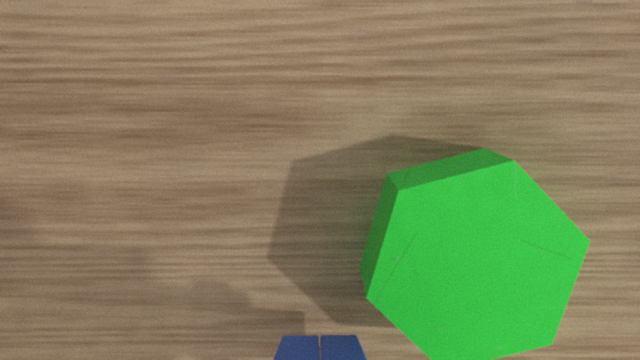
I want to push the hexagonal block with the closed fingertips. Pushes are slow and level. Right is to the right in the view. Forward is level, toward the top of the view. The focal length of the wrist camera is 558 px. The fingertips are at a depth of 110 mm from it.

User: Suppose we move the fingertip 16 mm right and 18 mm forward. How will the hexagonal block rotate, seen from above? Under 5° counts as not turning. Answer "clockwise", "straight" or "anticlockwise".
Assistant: clockwise
